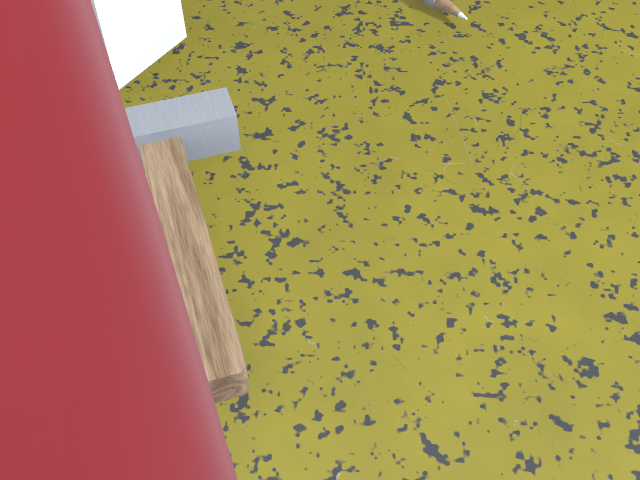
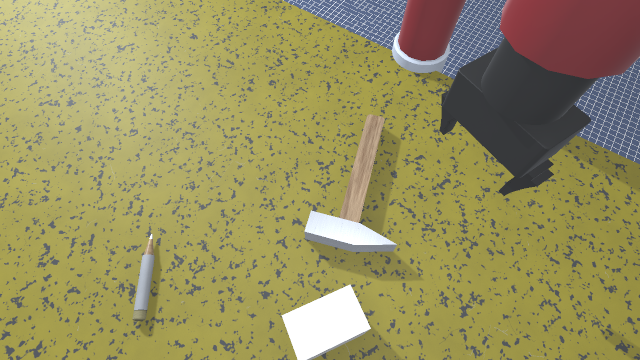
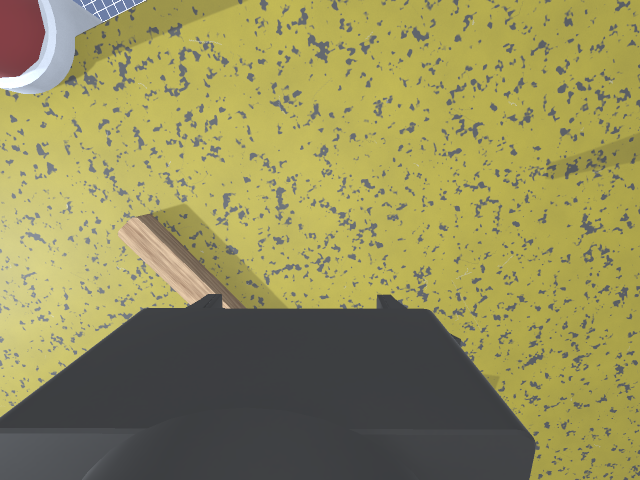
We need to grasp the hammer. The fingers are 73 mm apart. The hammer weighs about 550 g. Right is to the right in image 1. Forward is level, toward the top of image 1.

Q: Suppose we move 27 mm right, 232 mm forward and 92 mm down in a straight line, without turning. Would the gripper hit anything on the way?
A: Yes.
